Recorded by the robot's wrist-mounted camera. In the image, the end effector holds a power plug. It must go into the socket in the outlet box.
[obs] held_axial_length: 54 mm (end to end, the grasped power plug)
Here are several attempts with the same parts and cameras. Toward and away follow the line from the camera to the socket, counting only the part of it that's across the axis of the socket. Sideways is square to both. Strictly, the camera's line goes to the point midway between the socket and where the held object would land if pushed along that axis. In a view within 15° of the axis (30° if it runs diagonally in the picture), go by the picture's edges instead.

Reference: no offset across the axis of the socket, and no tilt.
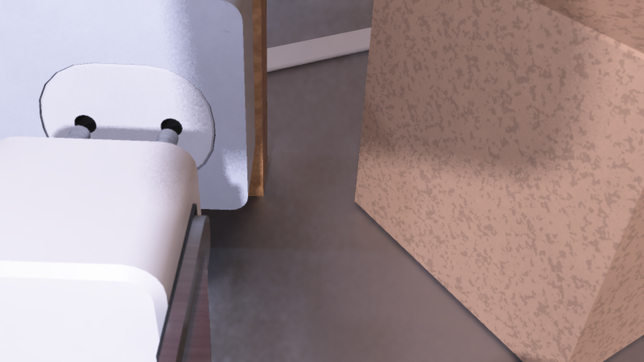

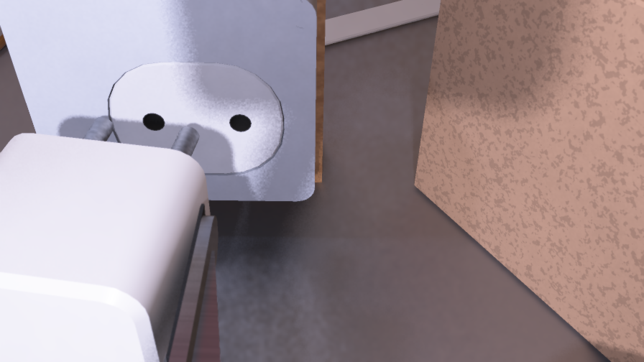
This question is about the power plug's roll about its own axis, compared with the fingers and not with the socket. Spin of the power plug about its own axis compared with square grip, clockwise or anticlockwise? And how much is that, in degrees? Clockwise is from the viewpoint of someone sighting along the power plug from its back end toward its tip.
Anticlockwise, 1°
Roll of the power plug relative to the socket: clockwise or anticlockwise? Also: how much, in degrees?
Clockwise, 1°

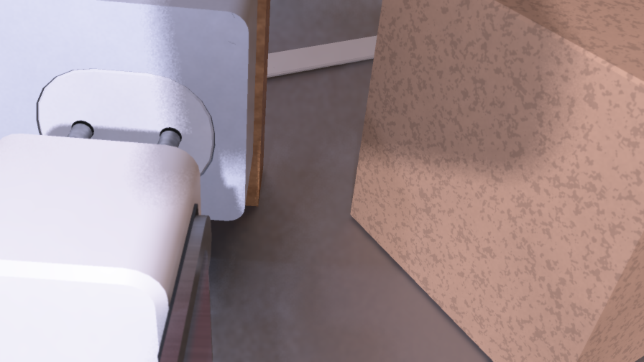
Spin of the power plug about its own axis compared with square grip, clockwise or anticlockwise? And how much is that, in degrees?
Clockwise, 3°
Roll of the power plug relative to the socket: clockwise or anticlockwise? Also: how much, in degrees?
0°
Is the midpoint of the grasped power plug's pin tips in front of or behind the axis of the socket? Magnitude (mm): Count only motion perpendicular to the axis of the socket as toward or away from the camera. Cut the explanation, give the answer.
Behind, 0.1 mm

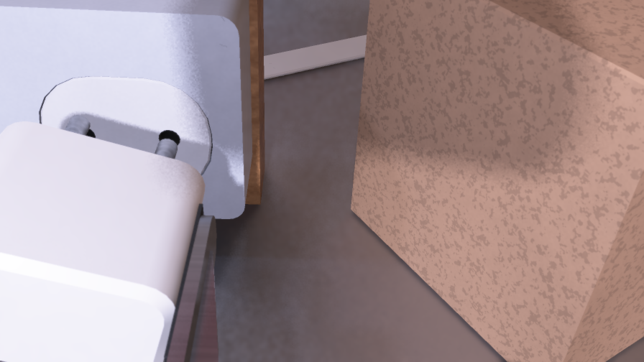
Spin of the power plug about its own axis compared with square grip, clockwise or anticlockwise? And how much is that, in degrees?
Clockwise, 16°
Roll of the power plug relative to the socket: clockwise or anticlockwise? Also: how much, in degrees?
Clockwise, 16°
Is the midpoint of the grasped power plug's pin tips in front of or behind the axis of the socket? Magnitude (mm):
In front, 3.4 mm

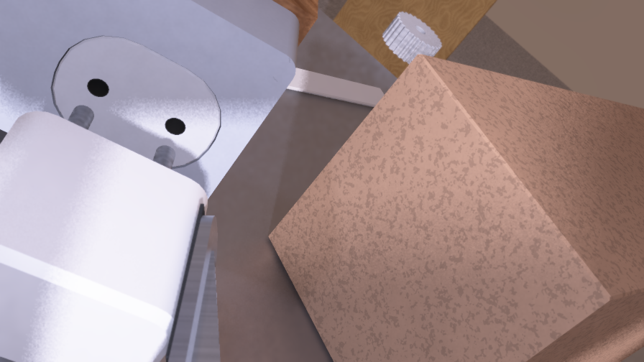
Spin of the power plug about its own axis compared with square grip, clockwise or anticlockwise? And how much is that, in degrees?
Clockwise, 30°
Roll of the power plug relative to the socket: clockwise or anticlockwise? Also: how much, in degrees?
0°
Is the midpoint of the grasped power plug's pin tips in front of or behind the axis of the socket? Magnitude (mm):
Behind, 0.1 mm

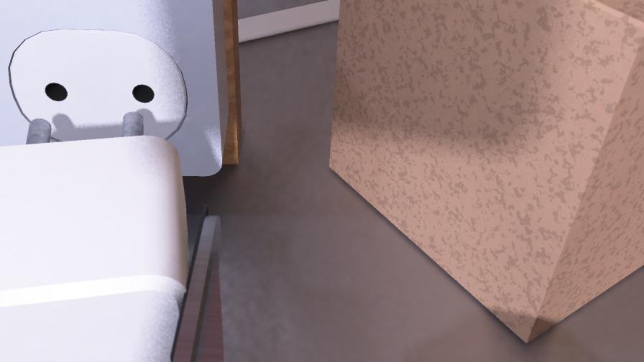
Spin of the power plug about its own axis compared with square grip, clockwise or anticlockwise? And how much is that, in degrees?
Clockwise, 1°
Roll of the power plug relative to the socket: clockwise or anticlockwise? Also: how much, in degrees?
0°
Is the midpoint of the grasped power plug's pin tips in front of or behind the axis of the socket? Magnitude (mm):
Behind, 2.0 mm
